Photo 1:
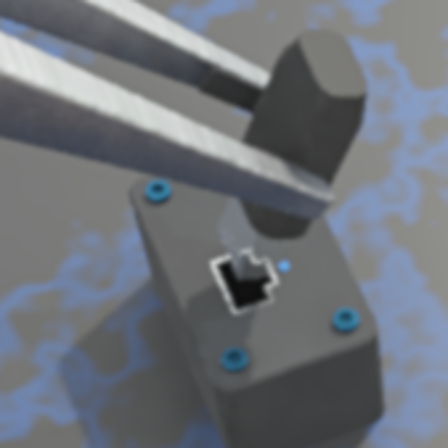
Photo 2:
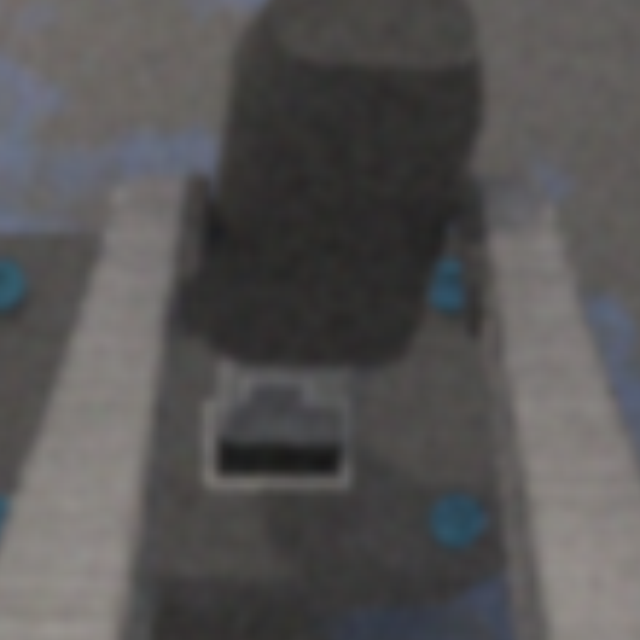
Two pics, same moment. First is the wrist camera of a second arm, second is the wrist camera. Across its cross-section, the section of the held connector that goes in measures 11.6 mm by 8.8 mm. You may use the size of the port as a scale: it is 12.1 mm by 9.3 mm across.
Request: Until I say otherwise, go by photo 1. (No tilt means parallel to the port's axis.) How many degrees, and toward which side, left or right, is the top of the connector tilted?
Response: 24 degrees, right
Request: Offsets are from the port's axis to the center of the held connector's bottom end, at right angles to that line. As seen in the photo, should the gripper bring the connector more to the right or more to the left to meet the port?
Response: It should bring it more to the left.
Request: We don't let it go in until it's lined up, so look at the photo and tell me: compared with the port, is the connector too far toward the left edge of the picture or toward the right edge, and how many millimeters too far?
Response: Toward the right edge, 1.3 mm
